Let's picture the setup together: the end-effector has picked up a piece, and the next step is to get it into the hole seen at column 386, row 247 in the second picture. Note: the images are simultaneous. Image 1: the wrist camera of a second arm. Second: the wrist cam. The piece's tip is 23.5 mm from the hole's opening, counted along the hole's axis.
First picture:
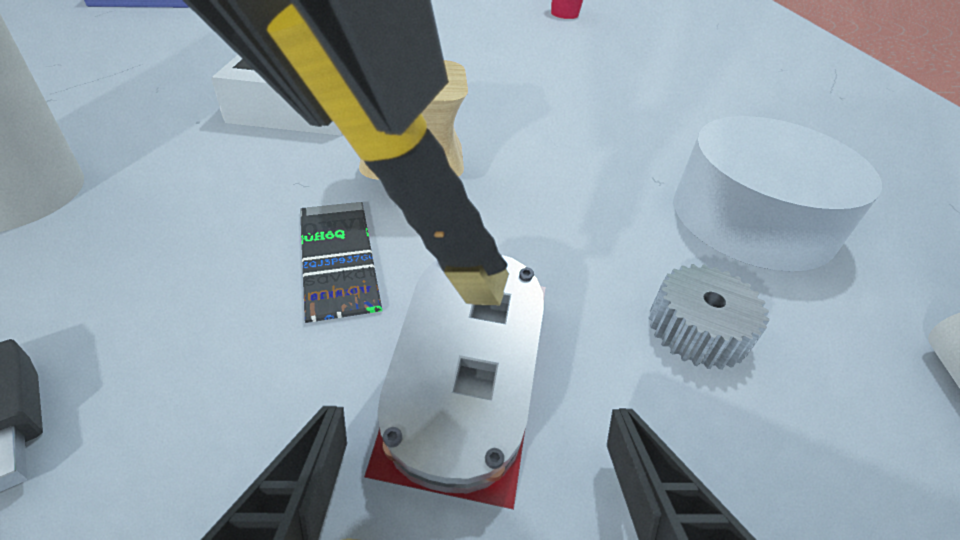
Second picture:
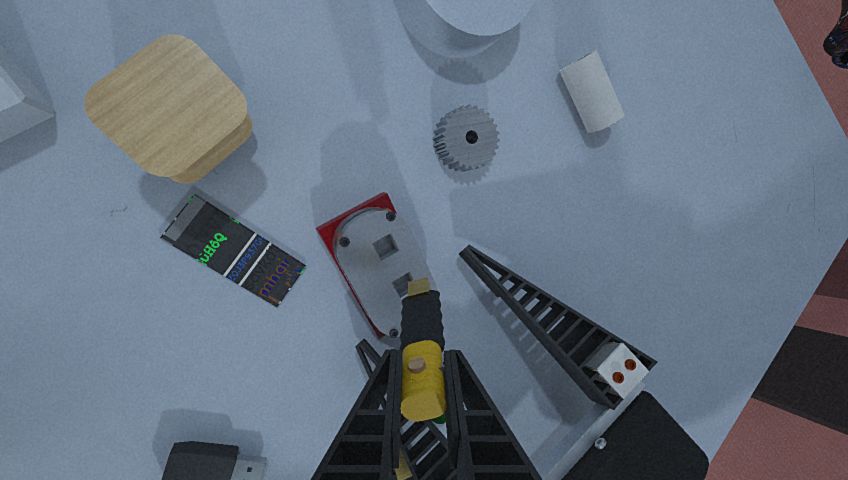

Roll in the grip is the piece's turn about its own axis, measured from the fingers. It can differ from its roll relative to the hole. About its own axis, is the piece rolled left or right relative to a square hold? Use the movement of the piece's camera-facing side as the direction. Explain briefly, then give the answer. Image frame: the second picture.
Across its tip, its midline runs from (410, 289) to (430, 284)
Square in the fingers, that would run from (410, 287) to (430, 287)
So it's rolled about 17° left
Final answer: Left

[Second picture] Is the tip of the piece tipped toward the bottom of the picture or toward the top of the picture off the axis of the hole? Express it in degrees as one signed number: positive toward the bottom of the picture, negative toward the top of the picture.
-11

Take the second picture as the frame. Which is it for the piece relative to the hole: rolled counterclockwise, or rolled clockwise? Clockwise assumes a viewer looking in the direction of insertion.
Clockwise

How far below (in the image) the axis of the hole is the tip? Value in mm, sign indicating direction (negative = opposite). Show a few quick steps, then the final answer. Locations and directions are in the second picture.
Tip at (420, 287), hole at (386, 247)
Gap along the axis ≈ 23.5 mm
Pushed straight in, it lands at (398, 270)
Its miss has a component of 23.9 px toward the bottom of the picture
Scale that way ≈ 2.29 px/mm
Offset = 23.9 / 2.29 = 10.4 mm
Final answer: 10.4

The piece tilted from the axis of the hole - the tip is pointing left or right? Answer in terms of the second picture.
Right

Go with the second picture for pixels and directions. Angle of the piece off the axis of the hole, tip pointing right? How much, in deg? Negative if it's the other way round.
22

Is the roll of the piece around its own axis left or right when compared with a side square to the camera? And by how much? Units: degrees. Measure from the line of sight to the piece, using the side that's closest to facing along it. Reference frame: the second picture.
15 degrees left

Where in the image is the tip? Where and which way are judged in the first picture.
(488, 289)

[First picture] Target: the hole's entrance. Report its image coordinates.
(490, 305)

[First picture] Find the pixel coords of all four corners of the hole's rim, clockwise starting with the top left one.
(477, 288), (510, 294), (504, 323), (470, 316)

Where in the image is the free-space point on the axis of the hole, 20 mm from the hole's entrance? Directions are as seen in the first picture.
(495, 255)

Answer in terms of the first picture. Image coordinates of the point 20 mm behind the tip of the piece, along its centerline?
(444, 221)

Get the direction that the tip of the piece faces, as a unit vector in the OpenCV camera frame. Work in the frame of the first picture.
[0.38, 0.61, 0.70]

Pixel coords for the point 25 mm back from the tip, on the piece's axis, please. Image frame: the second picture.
(421, 327)

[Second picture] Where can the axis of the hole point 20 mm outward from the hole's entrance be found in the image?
(403, 259)

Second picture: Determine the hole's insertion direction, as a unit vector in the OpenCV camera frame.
[-0.40, -0.21, 0.89]

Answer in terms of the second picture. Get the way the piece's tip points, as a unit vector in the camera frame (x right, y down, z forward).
[-0.02, -0.41, 0.91]

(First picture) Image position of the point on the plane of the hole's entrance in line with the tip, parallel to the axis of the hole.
(483, 346)

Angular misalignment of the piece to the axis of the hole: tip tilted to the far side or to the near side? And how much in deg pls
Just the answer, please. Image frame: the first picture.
2 degrees to the near side

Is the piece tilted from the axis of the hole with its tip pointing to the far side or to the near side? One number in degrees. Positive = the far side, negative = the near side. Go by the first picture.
-2
